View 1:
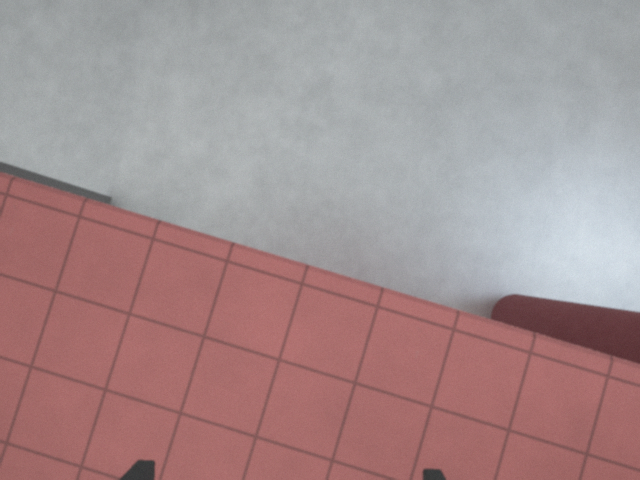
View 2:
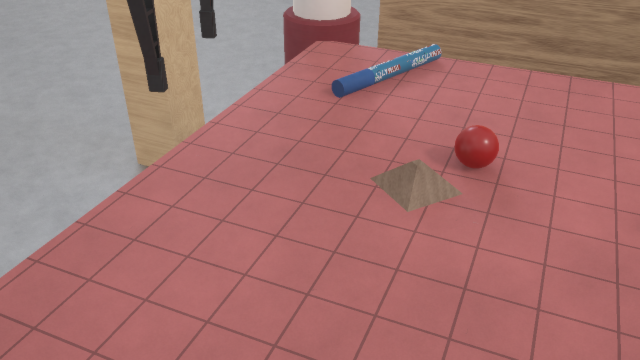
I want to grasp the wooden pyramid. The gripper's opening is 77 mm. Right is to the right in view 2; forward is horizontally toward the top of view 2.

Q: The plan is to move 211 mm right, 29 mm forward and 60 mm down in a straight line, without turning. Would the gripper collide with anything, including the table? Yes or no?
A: No
